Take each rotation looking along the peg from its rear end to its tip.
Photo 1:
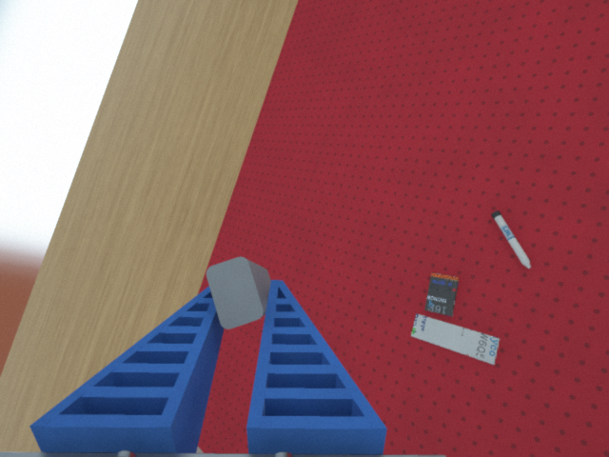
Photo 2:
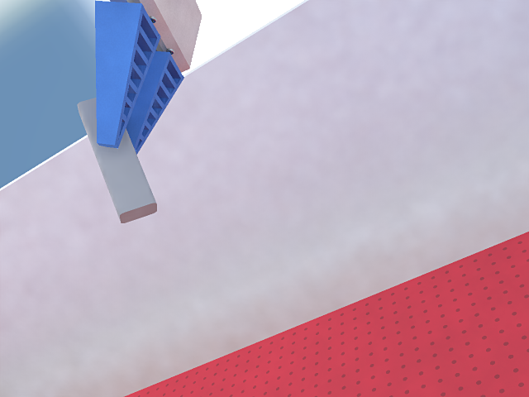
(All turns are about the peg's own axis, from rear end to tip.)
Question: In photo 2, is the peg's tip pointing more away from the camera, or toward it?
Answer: Toward

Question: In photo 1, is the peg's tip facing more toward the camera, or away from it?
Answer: Away

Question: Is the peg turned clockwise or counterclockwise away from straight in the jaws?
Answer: Counterclockwise
